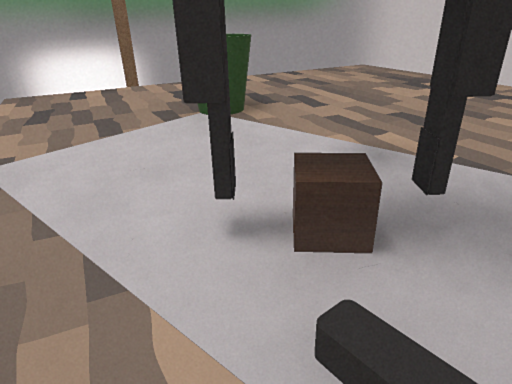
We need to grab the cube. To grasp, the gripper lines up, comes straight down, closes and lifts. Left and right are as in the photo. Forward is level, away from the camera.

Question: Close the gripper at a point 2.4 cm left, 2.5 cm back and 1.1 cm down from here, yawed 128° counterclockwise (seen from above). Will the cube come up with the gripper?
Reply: No
